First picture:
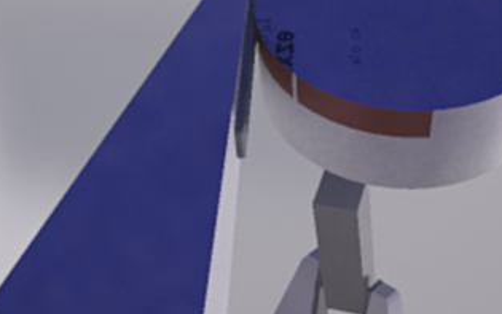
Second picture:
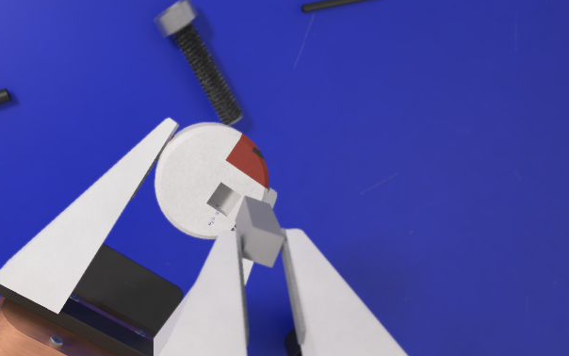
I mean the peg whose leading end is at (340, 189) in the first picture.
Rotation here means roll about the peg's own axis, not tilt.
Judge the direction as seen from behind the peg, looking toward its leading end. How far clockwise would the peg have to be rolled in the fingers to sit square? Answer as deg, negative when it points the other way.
-21
